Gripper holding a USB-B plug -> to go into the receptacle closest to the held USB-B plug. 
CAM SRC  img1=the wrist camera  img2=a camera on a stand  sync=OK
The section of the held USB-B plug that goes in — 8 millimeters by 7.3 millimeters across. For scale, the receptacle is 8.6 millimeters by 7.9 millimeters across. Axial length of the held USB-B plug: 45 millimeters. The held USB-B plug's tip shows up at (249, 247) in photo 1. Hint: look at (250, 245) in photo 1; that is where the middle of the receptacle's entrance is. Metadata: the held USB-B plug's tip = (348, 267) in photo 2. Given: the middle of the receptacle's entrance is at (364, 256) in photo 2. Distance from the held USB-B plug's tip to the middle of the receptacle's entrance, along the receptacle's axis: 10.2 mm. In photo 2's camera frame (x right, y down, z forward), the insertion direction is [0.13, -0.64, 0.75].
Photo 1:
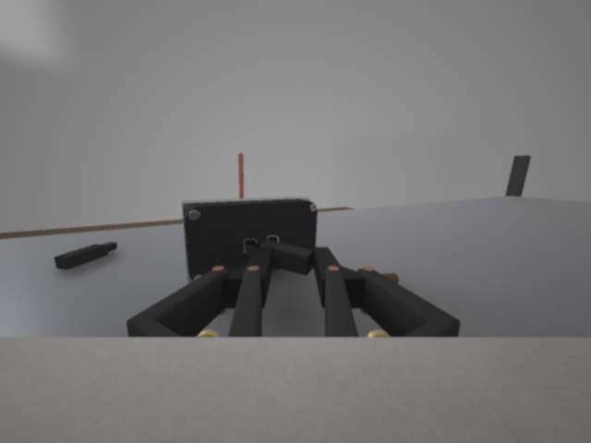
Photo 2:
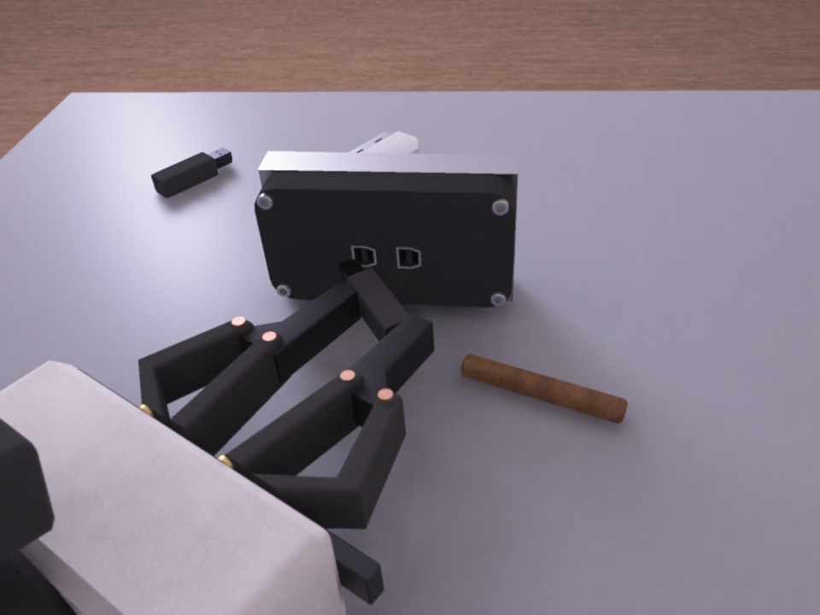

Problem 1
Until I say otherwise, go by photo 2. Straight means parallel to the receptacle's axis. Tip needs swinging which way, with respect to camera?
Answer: Toward the camera.

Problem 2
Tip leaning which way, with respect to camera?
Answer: Away from the camera.

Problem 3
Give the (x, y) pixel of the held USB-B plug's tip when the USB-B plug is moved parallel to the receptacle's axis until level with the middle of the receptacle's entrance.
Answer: (353, 252)

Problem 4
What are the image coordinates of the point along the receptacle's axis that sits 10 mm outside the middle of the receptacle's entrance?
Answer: (359, 271)

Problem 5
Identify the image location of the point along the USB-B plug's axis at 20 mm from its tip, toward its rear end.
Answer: (370, 296)

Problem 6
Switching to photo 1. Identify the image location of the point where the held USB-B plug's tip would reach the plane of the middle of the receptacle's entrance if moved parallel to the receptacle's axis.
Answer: (244, 243)

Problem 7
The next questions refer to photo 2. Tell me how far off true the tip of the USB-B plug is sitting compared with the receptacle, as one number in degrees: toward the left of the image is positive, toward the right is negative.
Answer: 33°

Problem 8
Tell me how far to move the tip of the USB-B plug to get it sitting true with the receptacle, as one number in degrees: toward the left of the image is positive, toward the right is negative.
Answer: -33°

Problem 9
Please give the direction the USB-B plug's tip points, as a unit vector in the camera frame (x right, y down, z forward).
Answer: [-0.46, -0.57, 0.68]

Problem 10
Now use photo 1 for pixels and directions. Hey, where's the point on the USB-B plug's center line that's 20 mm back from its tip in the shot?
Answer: (274, 253)

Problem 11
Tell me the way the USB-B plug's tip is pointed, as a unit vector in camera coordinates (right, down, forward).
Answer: [-0.90, -0.14, 0.42]

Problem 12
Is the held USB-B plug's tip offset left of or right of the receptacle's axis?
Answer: left

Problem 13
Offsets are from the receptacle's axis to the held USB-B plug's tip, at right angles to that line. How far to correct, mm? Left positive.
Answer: -4 mm
